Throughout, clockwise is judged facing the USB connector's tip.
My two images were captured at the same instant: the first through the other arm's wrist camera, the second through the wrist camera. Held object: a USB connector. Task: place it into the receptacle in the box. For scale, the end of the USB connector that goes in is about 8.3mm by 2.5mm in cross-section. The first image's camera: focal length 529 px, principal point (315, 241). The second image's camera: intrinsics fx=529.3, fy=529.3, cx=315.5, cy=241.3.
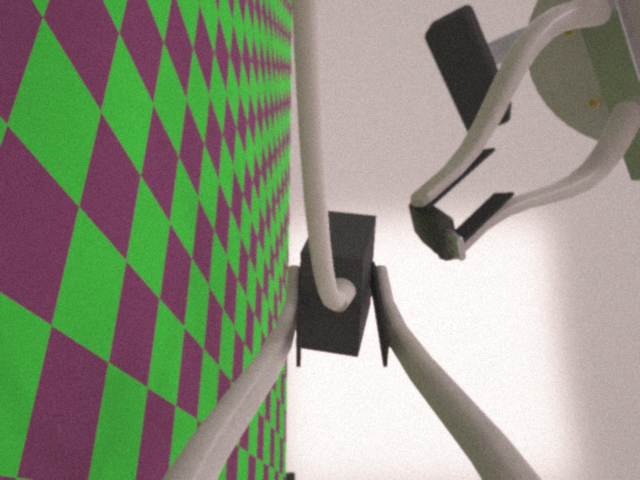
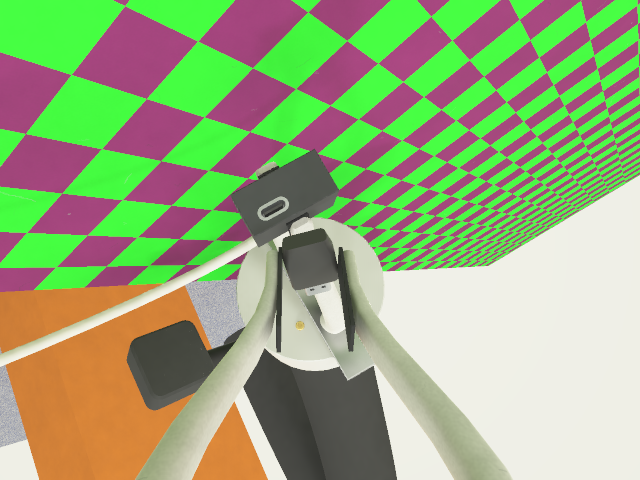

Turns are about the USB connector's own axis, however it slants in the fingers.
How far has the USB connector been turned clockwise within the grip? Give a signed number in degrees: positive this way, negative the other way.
10
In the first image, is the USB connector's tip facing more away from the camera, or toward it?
Toward
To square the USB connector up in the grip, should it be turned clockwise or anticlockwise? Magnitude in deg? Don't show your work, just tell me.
Anticlockwise, 10 degrees
